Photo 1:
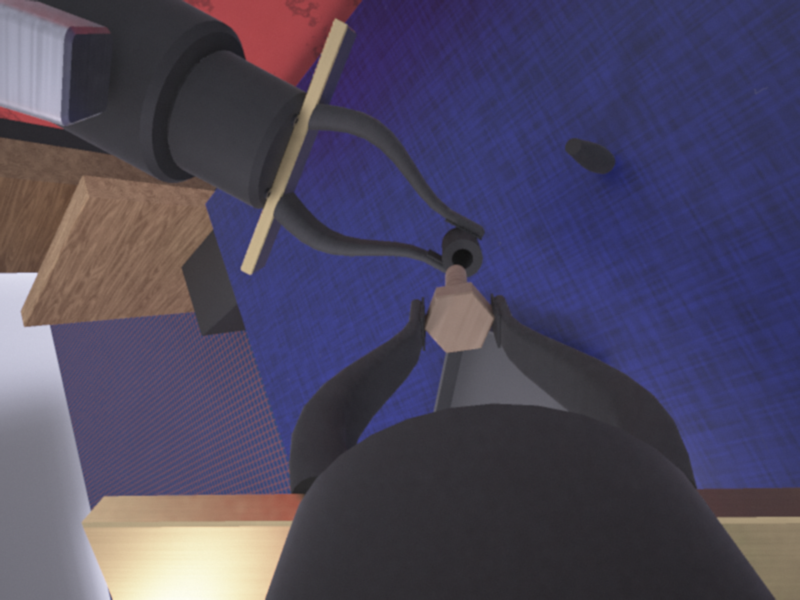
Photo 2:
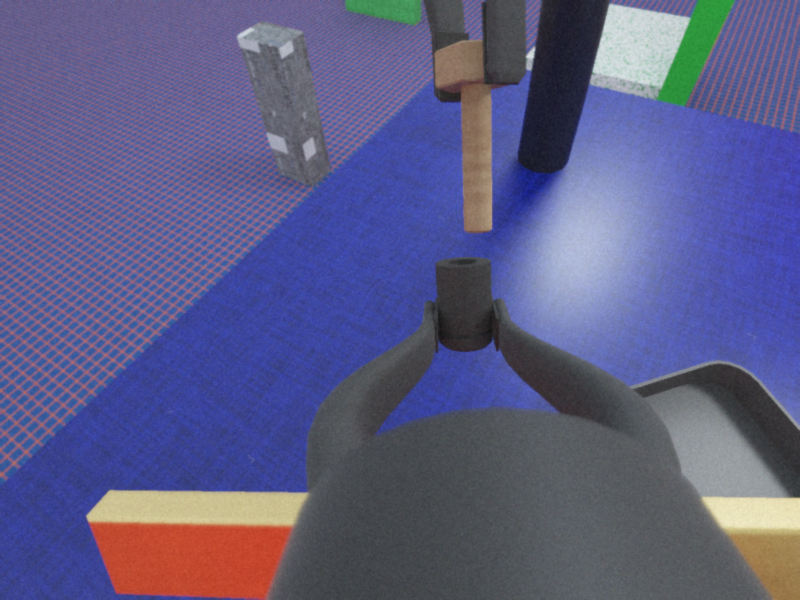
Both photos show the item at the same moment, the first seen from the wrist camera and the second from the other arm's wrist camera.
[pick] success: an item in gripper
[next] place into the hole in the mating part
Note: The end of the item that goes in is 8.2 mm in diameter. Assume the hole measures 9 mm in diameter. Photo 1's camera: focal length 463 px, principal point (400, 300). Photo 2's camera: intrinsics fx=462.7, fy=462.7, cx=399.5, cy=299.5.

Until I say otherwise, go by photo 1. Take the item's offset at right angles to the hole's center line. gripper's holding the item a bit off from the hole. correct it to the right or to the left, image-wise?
to the right

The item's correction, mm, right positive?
3.6 mm

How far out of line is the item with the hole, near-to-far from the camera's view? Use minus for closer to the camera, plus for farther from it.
+3.3 mm

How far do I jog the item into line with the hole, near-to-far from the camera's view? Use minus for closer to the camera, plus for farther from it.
-3.3 mm
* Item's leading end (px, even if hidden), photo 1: (455, 274)
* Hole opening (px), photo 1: (462, 259)
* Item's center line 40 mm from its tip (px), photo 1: (458, 312)
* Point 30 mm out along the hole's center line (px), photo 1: (466, 281)
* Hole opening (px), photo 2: (462, 261)
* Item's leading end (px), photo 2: (478, 231)
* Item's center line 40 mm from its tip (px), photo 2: (475, 85)
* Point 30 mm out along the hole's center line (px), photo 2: (459, 159)
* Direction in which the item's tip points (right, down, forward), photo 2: [0.06, 0.96, 0.27]
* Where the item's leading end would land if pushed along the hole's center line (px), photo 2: (478, 261)
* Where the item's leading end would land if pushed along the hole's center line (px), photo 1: (455, 267)
